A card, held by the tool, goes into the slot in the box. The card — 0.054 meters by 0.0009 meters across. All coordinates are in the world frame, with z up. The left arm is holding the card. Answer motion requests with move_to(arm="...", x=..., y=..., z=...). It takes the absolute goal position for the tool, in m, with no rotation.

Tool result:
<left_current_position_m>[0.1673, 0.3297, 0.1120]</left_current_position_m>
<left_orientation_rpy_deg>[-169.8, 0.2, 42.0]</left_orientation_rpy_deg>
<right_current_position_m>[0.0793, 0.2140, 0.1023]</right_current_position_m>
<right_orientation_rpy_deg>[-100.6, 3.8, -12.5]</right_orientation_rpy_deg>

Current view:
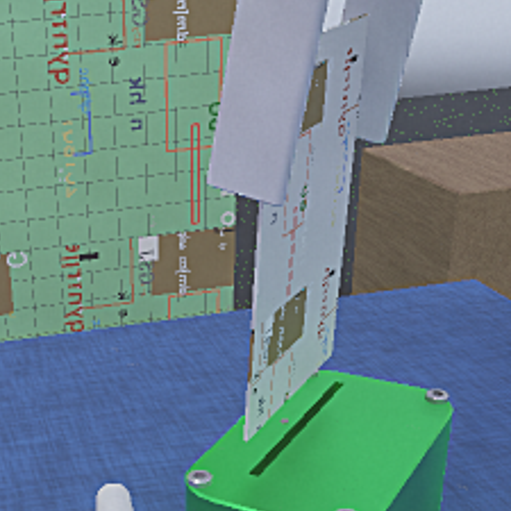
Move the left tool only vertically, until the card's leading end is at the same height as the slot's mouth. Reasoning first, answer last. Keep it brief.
Now at [0.1673, 0.3297, 0.1120]
Move by [0.0000, 0.0000, -0.0078]
x: 0.1673 + 0.0000 = 0.1673
y: 0.3297 + 0.0000 = 0.3297
z: 0.1120 - 0.0078 = 0.1042
Answer: move_to(arm="left", x=0.1673, y=0.3297, z=0.1042)
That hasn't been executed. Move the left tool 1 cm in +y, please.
move_to(arm="left", x=0.1673, y=0.3397, z=0.1120)
